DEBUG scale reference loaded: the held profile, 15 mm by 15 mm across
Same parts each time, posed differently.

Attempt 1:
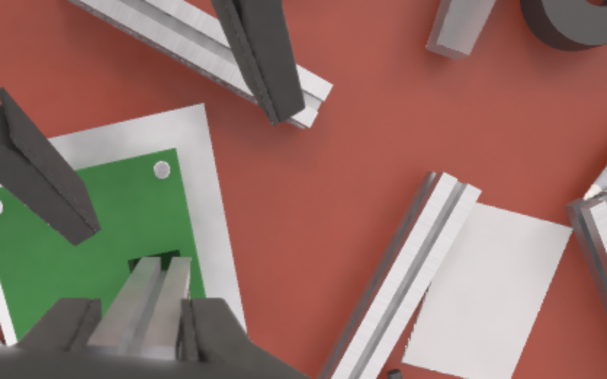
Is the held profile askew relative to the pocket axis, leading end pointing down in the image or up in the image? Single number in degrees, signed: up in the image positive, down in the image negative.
0
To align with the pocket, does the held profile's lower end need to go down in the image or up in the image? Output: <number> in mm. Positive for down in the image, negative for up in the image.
+0.4
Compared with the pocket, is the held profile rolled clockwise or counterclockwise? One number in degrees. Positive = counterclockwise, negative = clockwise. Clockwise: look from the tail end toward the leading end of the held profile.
-12
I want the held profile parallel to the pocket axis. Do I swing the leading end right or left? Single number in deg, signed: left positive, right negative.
+3
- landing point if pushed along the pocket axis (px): (166, 279)
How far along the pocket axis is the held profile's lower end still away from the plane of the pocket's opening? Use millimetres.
Hard to tell from nearly end-on: probably 0 to 12 mm. A look from the side would settle it.

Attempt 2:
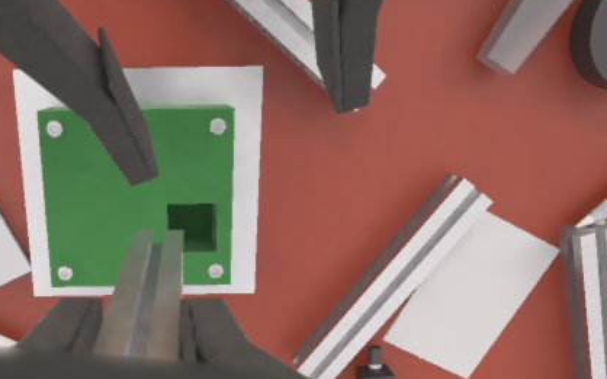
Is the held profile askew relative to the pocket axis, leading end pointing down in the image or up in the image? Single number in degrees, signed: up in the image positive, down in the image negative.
+1
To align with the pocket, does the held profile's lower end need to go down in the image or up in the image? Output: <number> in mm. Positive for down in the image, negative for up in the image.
-2.7
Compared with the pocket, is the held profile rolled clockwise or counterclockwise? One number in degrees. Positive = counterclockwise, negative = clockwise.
-1
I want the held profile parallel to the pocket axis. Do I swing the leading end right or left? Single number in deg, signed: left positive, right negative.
+2
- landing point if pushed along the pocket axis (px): (159, 236)
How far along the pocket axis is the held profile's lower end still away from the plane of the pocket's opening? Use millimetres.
Hard to tell from nearly end-on: probably 10 to 33 mm. A look from the side would settle it.

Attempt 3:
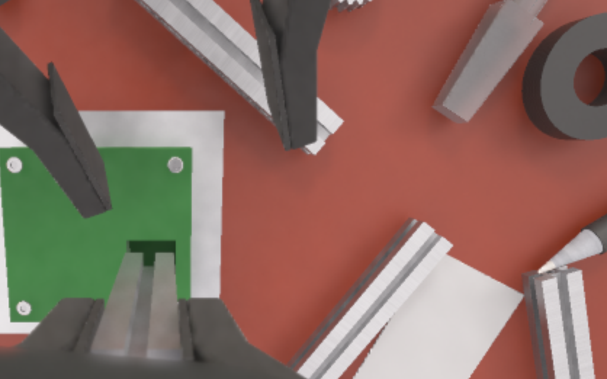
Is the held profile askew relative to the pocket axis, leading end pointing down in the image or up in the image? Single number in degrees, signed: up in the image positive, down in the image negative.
0
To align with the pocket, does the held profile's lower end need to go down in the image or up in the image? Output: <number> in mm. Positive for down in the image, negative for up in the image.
0.0
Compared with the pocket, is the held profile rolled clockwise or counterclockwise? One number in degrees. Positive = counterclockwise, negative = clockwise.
0
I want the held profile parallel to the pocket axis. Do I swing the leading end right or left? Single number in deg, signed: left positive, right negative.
0
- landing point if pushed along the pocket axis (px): (151, 264)
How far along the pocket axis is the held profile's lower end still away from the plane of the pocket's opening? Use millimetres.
Hard to tell from nearly end-on: probably 6 to 29 mm. A look from the side would settle it.

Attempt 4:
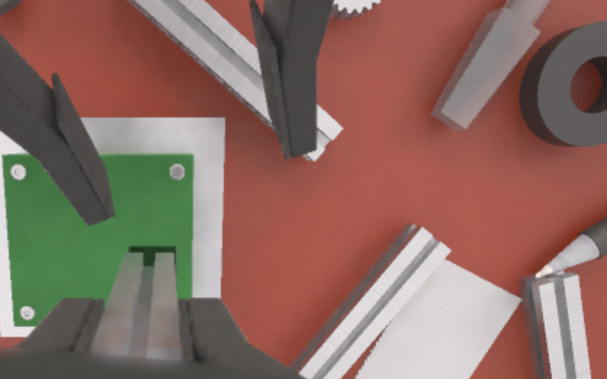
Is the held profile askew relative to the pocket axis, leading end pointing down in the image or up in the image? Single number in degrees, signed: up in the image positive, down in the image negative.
0
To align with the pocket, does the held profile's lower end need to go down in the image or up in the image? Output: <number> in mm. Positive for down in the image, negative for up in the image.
+2.3
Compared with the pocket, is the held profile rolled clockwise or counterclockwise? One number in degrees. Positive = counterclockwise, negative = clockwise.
0
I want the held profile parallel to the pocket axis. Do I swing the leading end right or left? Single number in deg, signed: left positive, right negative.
0
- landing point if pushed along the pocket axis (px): (151, 263)
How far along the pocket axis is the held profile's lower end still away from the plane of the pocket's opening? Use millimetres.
Hard to tell from nearly end-on: probably 8 to 32 mm. A look from the side would settle it.

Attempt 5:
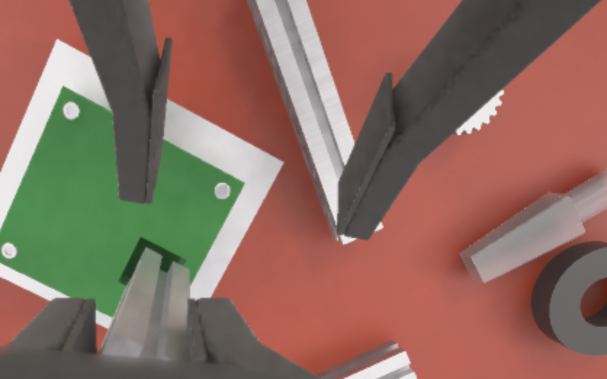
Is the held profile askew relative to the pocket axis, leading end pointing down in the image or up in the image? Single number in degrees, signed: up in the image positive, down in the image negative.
-1
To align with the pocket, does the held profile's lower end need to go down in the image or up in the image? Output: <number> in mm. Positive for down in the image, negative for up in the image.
-0.7
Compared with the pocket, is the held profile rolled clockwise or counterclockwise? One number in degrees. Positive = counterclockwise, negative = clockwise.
0
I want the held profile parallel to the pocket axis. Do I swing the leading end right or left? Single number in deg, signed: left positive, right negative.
+2
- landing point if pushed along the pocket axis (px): (157, 273)
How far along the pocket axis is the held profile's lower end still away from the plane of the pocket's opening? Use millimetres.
Hard to tell from nearly end-on: probably 0 to 19 mm. A look from the side would settle it.

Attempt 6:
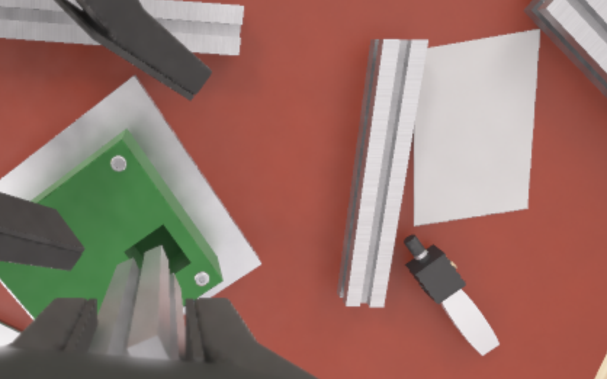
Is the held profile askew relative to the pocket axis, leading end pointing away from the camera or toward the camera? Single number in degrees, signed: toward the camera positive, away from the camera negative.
-8
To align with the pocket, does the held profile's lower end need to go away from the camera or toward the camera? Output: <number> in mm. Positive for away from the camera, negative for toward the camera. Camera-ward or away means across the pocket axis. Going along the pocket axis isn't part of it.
+0.5
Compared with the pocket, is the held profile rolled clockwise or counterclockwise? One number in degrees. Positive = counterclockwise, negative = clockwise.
-11
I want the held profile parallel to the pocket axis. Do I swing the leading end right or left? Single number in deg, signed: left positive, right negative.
0
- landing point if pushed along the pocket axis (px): (150, 255)
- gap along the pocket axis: 22.0 mm

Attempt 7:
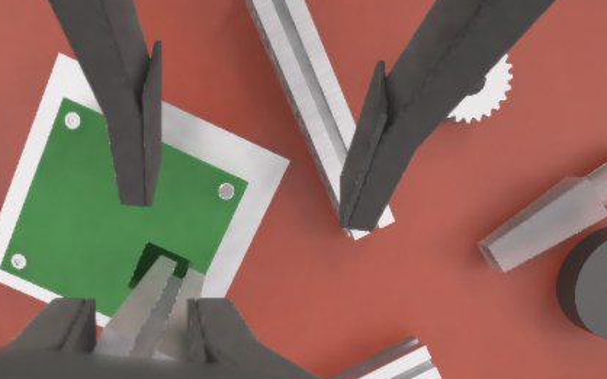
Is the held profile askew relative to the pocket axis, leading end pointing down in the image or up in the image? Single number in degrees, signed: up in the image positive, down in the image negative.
-1
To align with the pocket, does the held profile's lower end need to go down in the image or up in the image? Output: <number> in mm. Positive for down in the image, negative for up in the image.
-1.8
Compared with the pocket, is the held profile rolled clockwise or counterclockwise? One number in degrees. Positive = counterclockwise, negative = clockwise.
0
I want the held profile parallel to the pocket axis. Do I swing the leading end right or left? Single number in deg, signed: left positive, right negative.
+3
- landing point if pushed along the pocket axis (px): (174, 280)
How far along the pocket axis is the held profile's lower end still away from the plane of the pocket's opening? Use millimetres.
Hard to tell from nearly end-on: probably 0 to 20 mm. A look from the side would settle it.

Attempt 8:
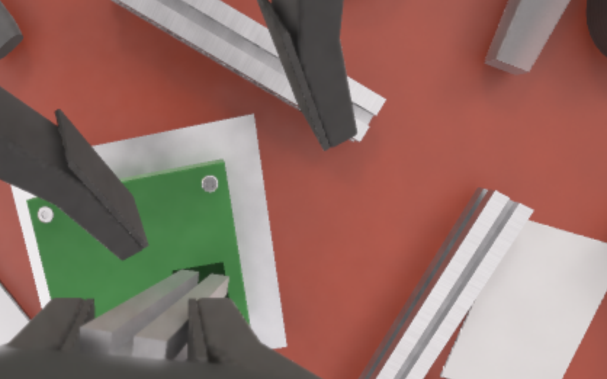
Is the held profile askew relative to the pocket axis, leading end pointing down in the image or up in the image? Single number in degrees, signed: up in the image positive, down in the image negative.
-5
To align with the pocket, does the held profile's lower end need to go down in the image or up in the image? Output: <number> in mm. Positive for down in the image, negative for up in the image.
0.0
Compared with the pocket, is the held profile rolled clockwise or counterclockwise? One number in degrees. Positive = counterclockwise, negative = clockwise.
-17
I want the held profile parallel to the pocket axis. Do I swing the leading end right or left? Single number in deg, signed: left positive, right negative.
+8
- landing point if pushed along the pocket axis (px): (202, 291)
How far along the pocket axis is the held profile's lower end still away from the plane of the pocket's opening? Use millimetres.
Hard to tell from nearly end-on: probably 0 to 16 mm. A look from the side would settle it.
